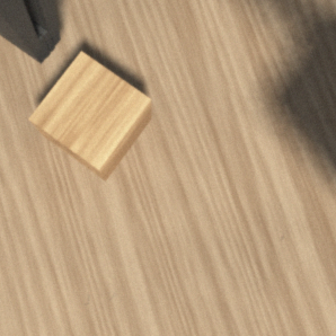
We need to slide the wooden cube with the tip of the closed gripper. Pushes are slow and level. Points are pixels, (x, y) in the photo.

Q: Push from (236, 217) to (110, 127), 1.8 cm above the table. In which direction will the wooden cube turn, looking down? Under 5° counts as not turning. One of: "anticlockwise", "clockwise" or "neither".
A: neither
